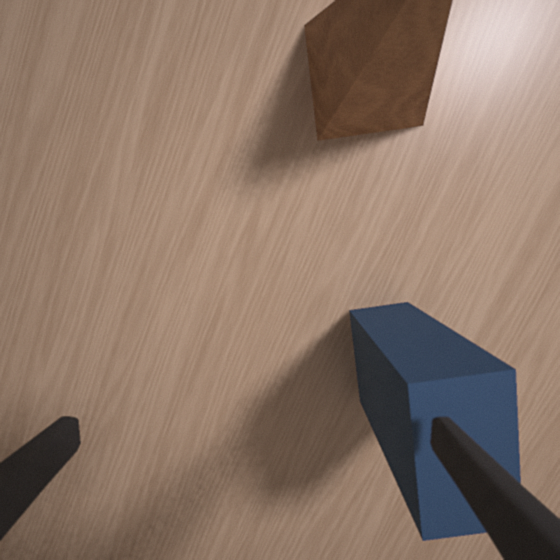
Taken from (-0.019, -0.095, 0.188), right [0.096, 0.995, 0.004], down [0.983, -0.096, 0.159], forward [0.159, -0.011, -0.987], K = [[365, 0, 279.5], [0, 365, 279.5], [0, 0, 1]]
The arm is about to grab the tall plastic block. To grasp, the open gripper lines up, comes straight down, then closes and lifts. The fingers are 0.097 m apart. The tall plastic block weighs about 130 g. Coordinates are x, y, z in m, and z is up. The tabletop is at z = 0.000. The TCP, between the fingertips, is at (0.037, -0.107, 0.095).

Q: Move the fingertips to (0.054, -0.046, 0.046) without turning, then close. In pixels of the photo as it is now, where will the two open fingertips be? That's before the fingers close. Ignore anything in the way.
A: (297, 387) and (530, 387)

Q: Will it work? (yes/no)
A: yes
